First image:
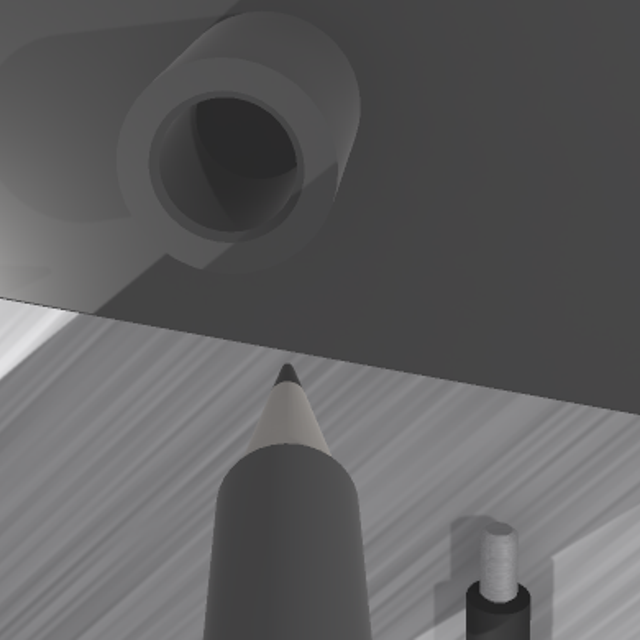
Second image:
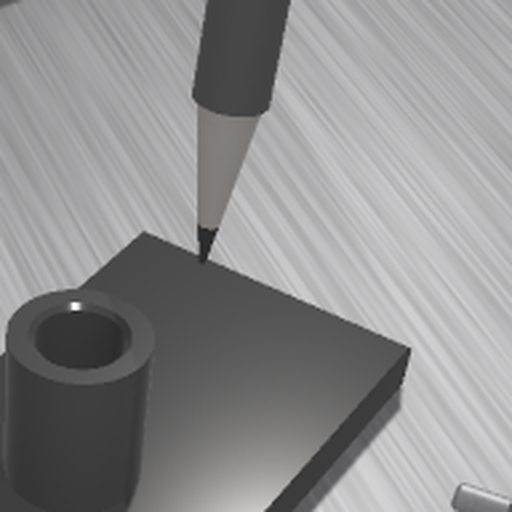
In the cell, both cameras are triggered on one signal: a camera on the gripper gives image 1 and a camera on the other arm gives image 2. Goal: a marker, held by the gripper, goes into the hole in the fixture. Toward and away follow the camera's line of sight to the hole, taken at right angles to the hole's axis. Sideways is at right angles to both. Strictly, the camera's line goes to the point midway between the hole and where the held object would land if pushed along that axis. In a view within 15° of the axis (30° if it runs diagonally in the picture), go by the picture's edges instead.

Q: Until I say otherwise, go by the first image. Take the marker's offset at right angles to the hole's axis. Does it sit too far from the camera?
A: Yes.
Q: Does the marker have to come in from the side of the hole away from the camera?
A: Yes
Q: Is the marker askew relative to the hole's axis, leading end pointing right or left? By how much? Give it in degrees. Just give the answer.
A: 7 degrees left
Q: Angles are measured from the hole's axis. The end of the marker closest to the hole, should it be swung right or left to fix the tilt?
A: It should be swung right.
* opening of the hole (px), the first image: [226, 167]
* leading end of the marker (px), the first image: [287, 368]
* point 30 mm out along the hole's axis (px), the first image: [167, 259]
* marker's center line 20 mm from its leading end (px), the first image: [287, 463]
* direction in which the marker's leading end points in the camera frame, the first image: [0.00, -0.26, 0.97]
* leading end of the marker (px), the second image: [202, 261]
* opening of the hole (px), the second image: [80, 335]
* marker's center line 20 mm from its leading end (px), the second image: [222, 147]
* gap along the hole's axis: 15.5 mm
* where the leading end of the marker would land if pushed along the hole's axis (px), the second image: [192, 337]
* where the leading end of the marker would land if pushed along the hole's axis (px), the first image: [305, 311]
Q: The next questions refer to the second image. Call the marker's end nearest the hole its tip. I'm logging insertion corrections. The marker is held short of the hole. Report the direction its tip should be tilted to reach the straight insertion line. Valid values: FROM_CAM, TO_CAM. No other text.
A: FROM_CAM
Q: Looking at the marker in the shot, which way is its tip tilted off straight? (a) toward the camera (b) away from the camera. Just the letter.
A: a
